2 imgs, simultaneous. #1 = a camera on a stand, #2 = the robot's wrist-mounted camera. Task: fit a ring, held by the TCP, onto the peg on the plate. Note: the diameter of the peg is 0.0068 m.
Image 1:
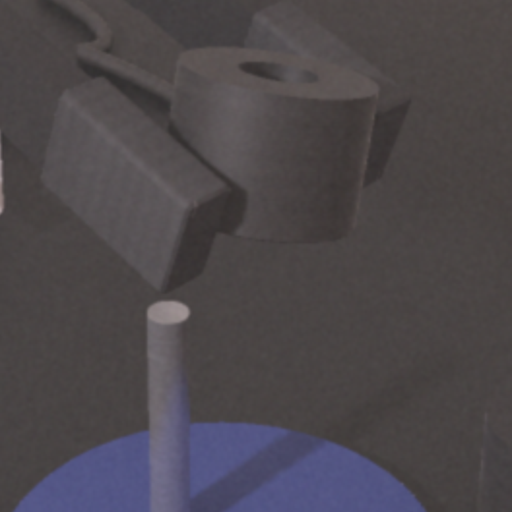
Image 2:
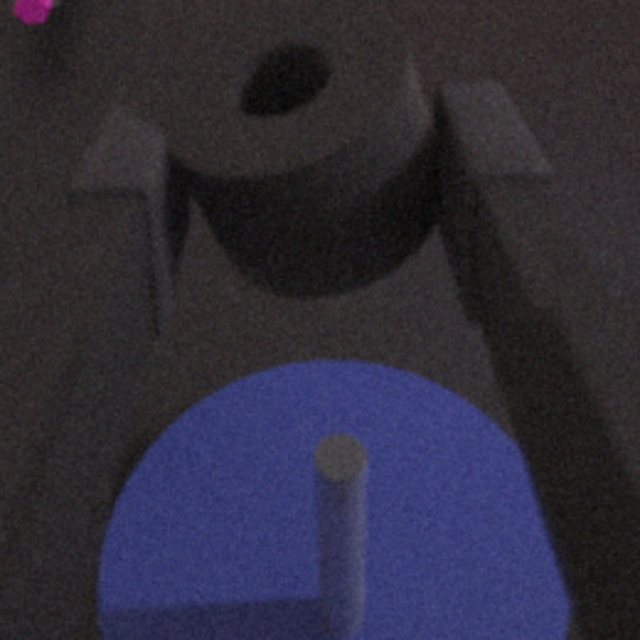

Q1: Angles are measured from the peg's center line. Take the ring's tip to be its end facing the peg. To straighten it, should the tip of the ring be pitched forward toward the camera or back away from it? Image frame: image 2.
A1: The tip should be pitched forward toward the camera.
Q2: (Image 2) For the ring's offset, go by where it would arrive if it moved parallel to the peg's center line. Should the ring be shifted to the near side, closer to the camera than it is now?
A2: Yes
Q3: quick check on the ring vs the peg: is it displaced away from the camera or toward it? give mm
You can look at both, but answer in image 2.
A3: away from the camera, 19 mm
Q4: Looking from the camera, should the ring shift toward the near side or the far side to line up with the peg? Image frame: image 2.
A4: Near side
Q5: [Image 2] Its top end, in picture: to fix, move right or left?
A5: right
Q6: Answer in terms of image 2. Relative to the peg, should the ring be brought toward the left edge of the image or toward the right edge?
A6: It should be brought toward the right edge.
